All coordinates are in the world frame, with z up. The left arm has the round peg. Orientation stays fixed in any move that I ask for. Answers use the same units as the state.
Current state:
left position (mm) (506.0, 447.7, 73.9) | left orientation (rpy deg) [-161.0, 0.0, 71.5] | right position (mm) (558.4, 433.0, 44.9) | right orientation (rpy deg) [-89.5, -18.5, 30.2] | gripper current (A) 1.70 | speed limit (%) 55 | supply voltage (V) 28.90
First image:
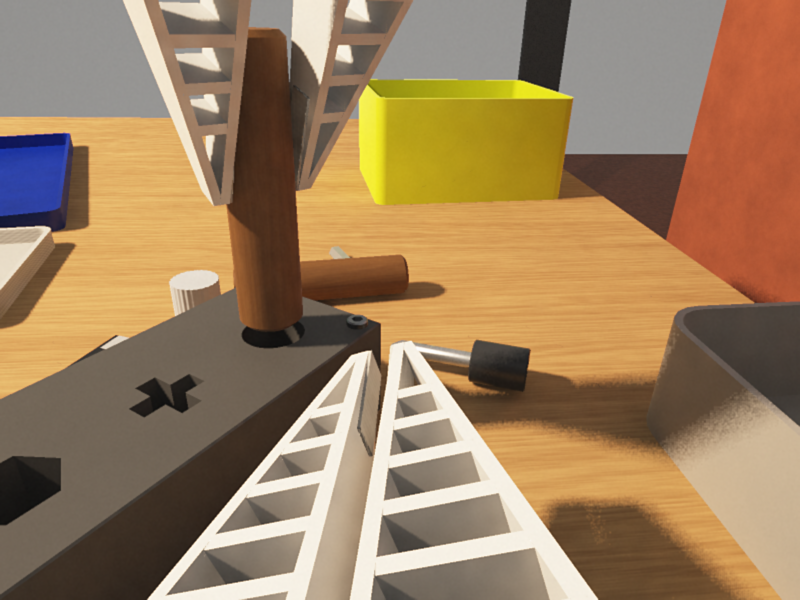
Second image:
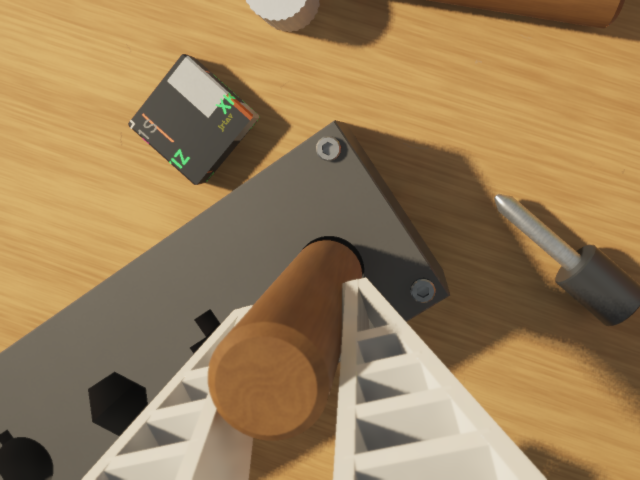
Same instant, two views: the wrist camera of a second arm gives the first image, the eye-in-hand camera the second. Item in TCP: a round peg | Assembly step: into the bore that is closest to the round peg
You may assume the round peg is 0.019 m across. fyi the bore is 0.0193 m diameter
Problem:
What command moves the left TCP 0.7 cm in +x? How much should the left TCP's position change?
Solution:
(7.0, 0.0, 0.0)
